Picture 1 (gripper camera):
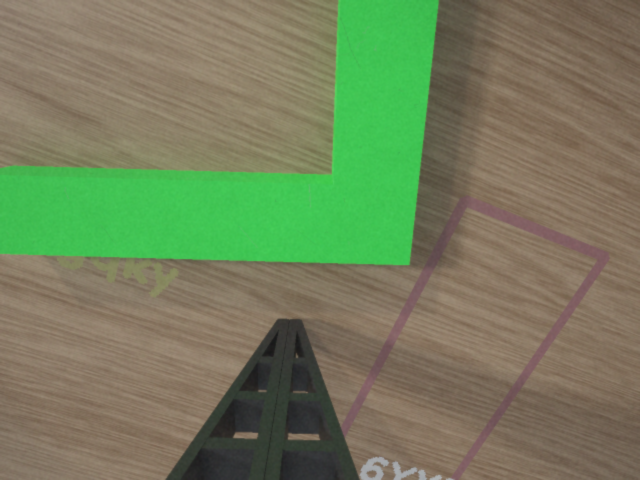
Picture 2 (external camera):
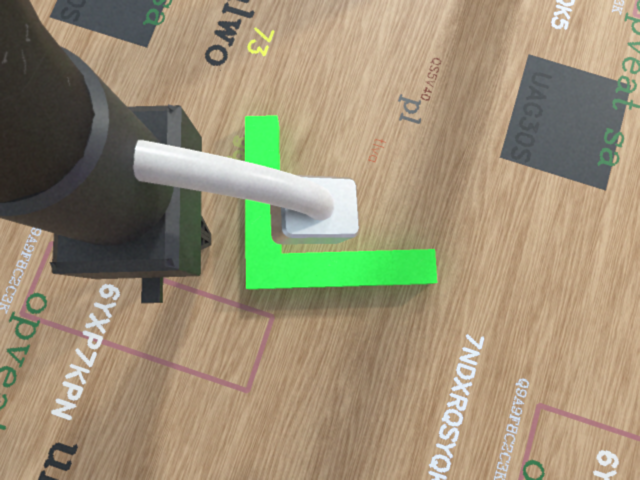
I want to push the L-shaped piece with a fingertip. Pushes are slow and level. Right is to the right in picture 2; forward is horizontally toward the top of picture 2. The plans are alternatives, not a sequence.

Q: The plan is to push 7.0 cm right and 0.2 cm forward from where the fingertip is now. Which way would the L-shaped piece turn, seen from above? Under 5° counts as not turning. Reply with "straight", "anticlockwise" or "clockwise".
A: straight

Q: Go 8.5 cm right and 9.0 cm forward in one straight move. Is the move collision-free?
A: No.

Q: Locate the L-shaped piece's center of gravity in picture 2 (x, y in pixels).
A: (306, 232)

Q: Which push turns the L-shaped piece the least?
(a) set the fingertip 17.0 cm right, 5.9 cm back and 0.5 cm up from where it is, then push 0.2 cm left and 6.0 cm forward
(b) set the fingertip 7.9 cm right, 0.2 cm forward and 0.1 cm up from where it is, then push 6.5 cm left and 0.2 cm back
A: (b)

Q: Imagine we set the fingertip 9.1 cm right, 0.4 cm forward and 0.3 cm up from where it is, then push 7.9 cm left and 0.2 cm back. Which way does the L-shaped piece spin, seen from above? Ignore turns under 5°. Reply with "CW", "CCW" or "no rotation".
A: no rotation

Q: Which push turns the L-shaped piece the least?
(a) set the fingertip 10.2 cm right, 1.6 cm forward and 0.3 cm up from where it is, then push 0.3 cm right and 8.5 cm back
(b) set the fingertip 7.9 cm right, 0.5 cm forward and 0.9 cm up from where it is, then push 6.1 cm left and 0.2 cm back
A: (b)
